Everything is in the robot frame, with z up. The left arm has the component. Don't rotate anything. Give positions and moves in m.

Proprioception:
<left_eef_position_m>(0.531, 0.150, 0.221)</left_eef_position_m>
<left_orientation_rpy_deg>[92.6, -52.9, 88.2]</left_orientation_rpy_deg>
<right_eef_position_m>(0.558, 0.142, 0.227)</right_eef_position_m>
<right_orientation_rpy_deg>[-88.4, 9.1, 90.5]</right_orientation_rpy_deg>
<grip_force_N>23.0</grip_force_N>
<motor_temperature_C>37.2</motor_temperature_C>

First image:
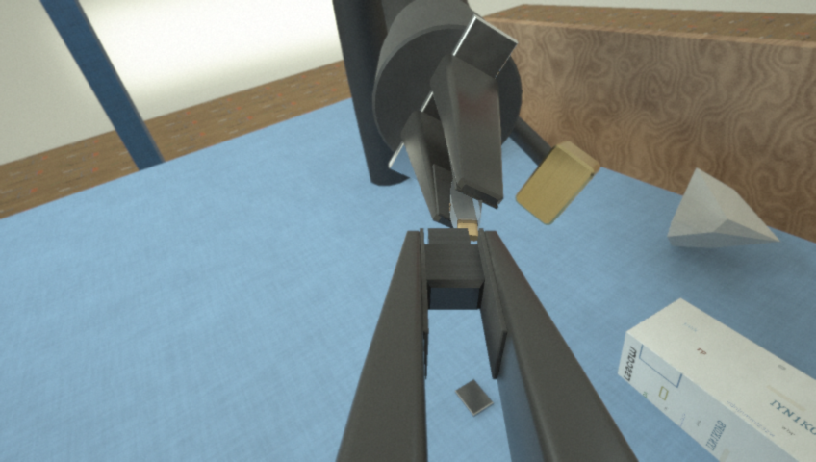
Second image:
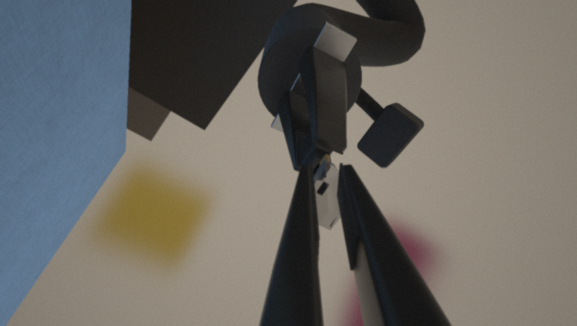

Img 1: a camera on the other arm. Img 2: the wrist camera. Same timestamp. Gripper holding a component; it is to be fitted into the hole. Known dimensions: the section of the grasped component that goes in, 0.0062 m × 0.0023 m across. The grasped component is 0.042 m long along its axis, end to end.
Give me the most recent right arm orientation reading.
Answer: [-88.4, 9.1, 90.5]
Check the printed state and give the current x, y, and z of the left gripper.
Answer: (0.531, 0.150, 0.221)
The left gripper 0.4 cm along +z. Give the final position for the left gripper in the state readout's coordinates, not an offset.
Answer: (0.531, 0.150, 0.225)
